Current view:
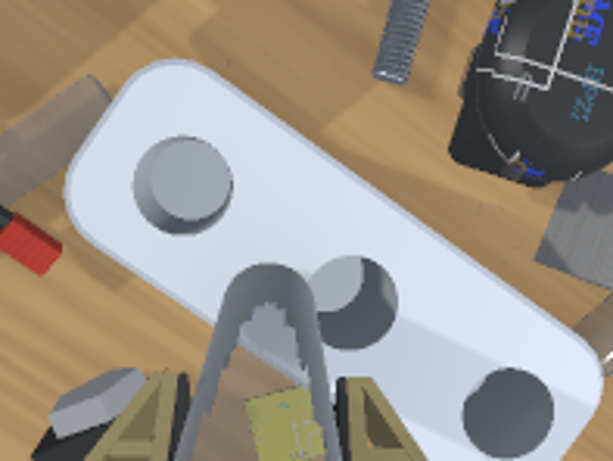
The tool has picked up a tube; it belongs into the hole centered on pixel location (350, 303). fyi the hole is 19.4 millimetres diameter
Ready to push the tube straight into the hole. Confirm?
Not yet. Tilt the tube's tail end 4° right and 4° up in the image, pivoting on its tip. Move the tube 16.6 mm right. Then push it straight in.
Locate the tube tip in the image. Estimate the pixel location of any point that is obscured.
[268, 307]
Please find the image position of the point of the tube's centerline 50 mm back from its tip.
[262, 403]
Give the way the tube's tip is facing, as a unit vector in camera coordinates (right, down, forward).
[0.01, -0.17, 0.99]
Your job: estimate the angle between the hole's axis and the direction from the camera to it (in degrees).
14°
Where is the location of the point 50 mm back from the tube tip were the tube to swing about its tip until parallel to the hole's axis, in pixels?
[291, 380]
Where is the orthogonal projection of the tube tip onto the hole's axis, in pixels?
[352, 306]
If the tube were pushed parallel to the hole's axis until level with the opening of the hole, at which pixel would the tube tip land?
[268, 304]
